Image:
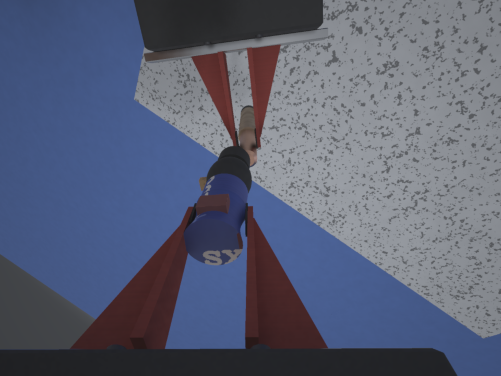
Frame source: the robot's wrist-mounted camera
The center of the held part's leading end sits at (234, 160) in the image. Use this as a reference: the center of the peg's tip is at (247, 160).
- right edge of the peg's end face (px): (254, 160)
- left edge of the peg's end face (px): (240, 159)
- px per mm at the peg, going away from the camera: 1.2
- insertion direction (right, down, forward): [0.00, -0.50, 0.86]
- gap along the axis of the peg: 0.012 m
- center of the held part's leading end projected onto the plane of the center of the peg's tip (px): (235, 153)

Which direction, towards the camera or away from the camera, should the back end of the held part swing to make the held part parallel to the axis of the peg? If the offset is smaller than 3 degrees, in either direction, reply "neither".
neither

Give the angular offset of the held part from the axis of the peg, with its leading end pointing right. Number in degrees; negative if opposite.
3

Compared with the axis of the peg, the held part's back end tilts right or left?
left

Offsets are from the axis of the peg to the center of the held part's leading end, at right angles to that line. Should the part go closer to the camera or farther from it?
Farther

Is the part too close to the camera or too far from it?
Too close
